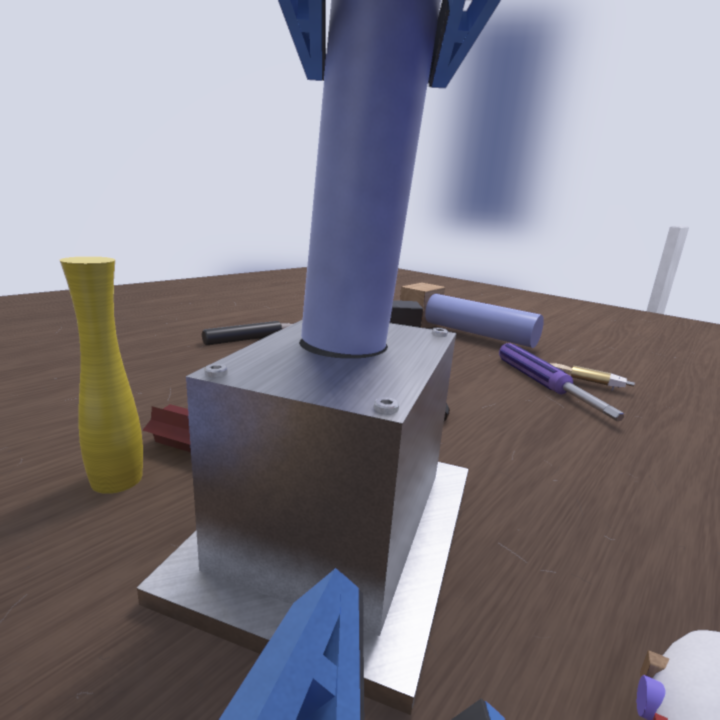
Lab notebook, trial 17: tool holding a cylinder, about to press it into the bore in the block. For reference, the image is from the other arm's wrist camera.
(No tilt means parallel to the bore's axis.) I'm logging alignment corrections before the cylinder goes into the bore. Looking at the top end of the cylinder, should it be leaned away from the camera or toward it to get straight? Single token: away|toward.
away
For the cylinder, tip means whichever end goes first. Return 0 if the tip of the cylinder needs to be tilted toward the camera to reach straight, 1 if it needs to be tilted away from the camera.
0
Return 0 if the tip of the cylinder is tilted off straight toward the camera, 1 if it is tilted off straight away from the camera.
1
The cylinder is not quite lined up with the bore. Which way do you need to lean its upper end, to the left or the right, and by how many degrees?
To the left, 4°
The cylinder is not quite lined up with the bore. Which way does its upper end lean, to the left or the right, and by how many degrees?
To the right, 4°
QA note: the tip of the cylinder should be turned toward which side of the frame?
Right
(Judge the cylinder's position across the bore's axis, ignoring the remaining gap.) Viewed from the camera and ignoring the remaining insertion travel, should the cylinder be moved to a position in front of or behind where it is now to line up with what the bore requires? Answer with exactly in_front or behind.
in_front
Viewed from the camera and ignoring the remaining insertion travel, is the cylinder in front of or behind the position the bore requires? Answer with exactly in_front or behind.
behind
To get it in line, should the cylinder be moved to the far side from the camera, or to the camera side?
To the camera side, 2.0 mm.
